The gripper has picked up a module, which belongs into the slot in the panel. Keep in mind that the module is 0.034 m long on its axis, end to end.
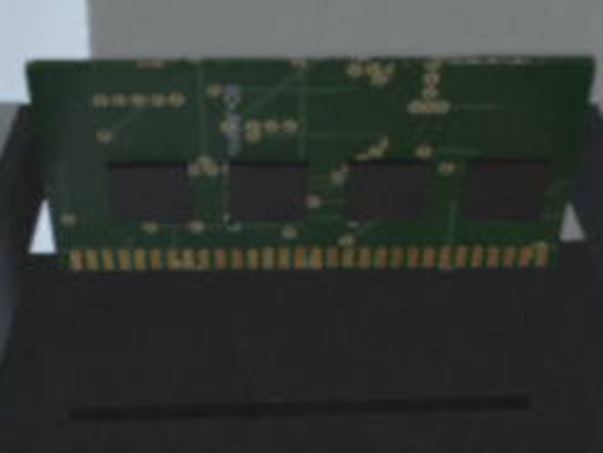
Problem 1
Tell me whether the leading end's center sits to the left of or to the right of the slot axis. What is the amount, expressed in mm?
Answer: left, 0.3 mm
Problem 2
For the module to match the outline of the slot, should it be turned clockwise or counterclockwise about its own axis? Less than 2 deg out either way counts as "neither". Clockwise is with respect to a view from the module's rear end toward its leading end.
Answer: neither
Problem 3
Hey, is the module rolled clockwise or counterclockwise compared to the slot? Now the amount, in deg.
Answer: clockwise, 2 deg
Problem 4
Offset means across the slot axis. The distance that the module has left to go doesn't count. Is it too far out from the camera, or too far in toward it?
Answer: Too far out from the camera, 4.9 mm.
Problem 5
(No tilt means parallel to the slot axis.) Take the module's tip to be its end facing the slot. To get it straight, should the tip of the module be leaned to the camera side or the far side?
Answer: Lean it 3° to the far side.
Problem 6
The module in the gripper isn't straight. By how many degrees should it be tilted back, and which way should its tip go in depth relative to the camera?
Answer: 3°, tip away from the camera
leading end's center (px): (305, 264)
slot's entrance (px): (302, 408)
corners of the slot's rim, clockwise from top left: (77, 407), (525, 395), (528, 409), (75, 421)
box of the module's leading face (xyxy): [66, 257, 546, 271]
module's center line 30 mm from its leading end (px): (309, 90)
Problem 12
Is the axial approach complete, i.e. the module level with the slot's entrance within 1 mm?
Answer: no
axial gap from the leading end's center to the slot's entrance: 25.6 mm
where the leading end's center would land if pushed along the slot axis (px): (301, 375)
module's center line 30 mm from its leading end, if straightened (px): (311, 99)
